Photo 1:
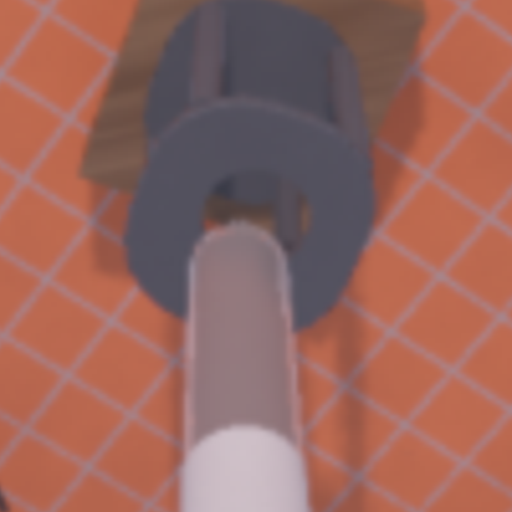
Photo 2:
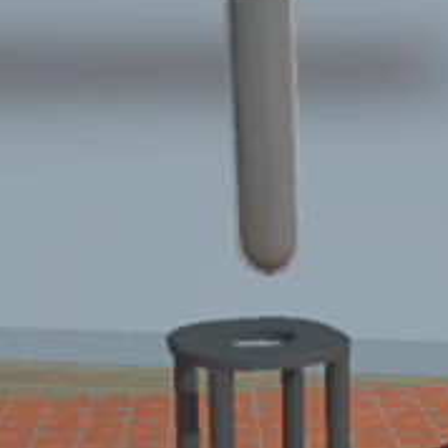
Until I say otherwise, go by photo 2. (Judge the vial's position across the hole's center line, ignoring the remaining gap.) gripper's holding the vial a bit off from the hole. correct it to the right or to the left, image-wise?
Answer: to the left
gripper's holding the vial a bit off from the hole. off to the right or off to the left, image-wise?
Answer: to the right
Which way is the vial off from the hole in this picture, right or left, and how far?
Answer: Right, 3 mm
